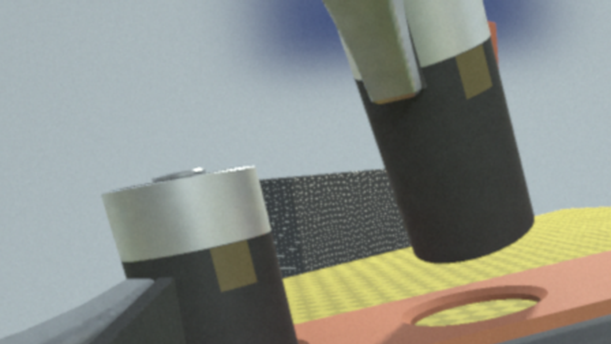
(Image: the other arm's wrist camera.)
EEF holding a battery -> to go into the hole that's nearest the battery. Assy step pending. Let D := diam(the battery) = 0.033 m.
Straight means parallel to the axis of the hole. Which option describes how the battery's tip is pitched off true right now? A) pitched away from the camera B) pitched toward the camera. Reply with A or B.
A
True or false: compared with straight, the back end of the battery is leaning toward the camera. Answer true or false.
true
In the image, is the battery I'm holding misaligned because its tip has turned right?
Yes
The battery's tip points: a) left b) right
b
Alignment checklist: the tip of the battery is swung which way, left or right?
right
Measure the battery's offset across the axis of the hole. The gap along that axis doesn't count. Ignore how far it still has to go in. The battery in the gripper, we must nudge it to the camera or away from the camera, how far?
To the camera, 9.1 mm.
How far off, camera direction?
9.1 mm too far from the camera.
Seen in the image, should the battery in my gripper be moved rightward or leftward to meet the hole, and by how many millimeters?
Leftward, 3.0 mm
